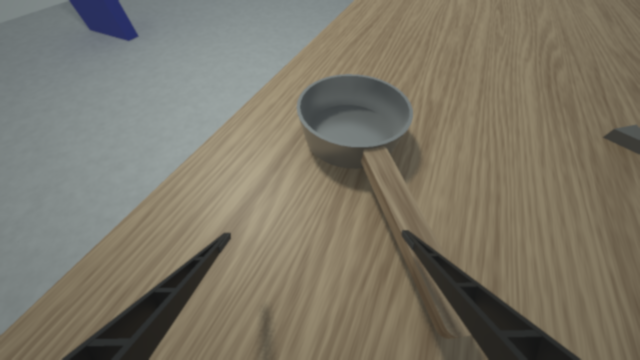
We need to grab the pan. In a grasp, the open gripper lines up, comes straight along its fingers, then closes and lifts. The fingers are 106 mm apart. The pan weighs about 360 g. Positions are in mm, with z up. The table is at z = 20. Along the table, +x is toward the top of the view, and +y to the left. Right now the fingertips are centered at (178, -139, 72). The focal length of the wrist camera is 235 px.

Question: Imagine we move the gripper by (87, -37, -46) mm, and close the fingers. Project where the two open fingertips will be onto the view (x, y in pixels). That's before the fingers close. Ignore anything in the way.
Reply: (302, 171) and (407, 170)

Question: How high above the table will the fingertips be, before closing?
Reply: 6 mm

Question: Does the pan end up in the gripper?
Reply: Yes

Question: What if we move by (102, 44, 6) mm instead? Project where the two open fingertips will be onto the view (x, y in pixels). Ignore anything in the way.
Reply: (204, 118) and (328, 117)

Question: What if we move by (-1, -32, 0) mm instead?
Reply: (283, 236) and (453, 233)
